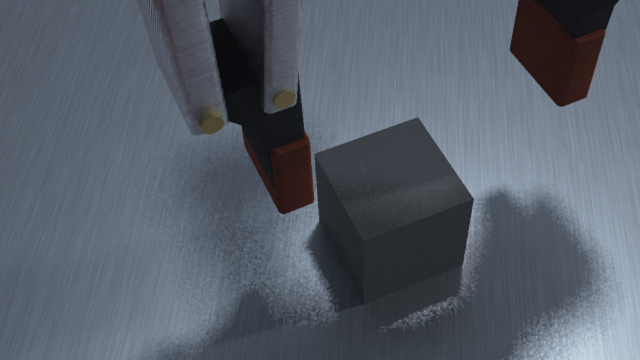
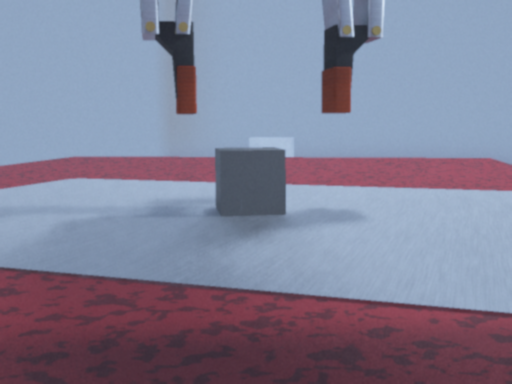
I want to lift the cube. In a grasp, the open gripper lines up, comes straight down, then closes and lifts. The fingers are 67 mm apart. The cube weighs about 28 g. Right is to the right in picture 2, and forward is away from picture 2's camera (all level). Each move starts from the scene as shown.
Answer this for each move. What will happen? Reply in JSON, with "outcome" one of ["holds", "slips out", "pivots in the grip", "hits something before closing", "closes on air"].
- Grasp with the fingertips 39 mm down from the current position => {"outcome": "holds"}
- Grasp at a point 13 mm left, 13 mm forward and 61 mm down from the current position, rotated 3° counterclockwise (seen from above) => {"outcome": "hits something before closing"}
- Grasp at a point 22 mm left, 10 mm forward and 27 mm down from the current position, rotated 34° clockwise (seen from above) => {"outcome": "hits something before closing"}
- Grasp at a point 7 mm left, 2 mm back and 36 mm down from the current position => {"outcome": "holds"}
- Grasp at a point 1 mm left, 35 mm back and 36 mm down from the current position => {"outcome": "closes on air"}
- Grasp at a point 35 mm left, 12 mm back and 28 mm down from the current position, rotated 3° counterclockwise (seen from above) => {"outcome": "hits something before closing"}
